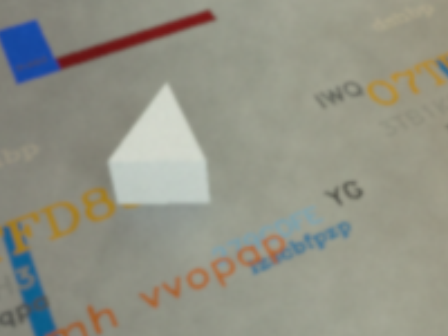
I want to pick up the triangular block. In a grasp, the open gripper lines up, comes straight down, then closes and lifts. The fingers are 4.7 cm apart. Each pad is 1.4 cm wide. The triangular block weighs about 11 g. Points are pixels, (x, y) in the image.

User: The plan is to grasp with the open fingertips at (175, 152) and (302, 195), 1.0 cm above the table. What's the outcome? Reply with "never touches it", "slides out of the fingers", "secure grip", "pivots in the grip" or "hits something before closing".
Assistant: hits something before closing
